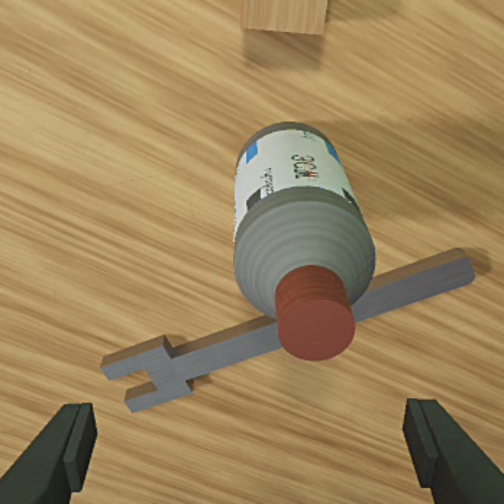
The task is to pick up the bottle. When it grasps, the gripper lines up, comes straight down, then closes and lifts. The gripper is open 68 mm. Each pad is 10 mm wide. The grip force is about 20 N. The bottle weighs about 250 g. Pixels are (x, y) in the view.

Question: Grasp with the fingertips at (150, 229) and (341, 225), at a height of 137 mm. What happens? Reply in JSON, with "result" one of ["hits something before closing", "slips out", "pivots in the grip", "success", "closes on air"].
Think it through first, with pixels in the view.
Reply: Way in: clear.
Between the pads: nothing. They close 16 mm to the side of it.
Answer: {"result": "closes on air"}
